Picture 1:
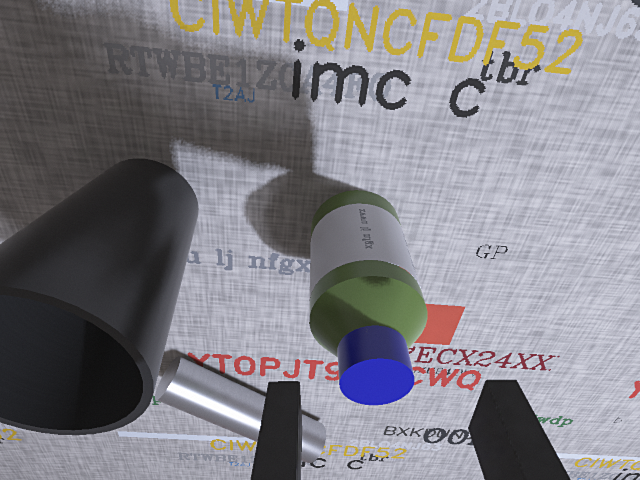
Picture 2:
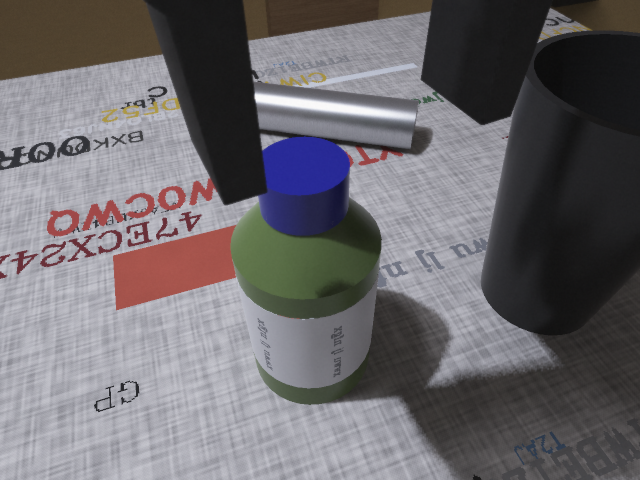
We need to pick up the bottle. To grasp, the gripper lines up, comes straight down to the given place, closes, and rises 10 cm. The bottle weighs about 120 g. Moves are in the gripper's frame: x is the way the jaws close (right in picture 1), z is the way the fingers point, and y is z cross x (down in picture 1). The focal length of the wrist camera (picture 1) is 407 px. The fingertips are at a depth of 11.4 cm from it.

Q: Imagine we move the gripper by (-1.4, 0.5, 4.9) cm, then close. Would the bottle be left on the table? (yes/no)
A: yes

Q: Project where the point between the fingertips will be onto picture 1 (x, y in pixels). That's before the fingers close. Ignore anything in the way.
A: (333, 300)

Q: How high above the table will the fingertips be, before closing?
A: 8.2 cm

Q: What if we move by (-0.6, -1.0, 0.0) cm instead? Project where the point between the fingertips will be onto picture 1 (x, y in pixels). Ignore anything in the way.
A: (369, 384)

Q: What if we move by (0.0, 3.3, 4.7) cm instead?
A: (365, 350)

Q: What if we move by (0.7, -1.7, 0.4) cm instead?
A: (417, 354)
